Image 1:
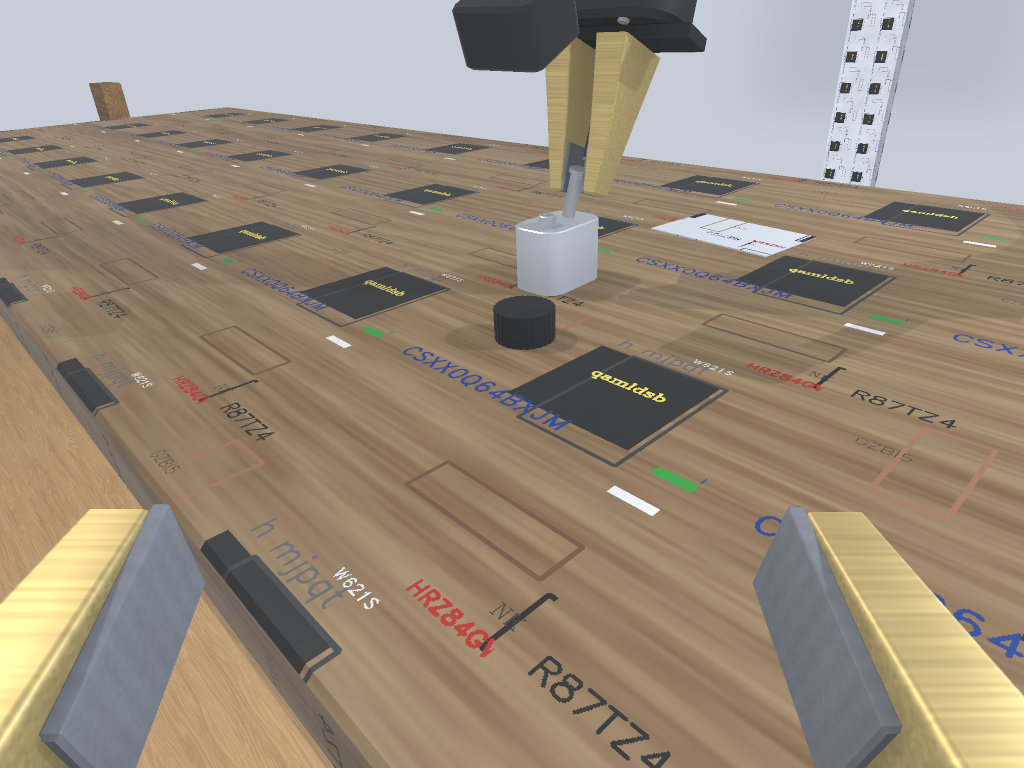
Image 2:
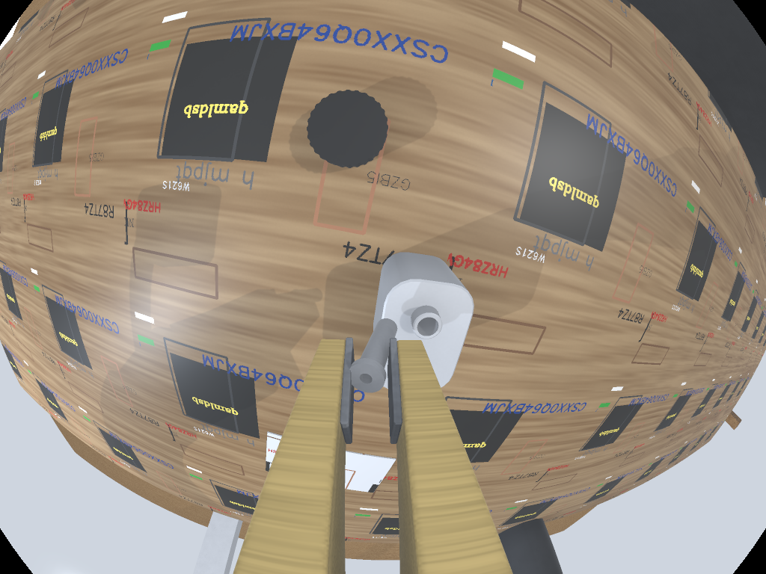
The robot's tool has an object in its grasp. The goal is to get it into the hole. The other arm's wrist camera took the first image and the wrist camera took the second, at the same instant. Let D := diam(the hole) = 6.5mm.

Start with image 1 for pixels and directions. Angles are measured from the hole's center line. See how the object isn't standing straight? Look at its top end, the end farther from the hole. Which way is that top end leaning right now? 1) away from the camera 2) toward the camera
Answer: 2

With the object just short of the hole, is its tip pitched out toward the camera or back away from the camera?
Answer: Back away from the camera

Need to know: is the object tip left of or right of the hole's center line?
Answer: right

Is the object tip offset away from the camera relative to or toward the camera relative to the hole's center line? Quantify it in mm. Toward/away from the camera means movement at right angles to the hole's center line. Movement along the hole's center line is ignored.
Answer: toward, 6.7 mm

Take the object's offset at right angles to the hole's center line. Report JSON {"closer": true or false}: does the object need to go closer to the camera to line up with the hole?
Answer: {"closer": false}
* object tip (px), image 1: [568, 216]
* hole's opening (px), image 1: [547, 214]
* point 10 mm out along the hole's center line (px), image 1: [547, 194]
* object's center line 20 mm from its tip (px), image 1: [576, 176]
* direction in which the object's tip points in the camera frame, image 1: [-0.15, 0.79, 0.59]
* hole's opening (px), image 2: [427, 326]
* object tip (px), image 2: [386, 327]
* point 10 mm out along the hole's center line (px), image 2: [434, 345]
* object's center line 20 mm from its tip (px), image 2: [370, 368]
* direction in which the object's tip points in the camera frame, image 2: [0.21, -0.35, 0.91]
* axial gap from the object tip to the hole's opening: 0.9 mm
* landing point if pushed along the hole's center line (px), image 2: [386, 326]
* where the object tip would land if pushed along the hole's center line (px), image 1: [568, 217]
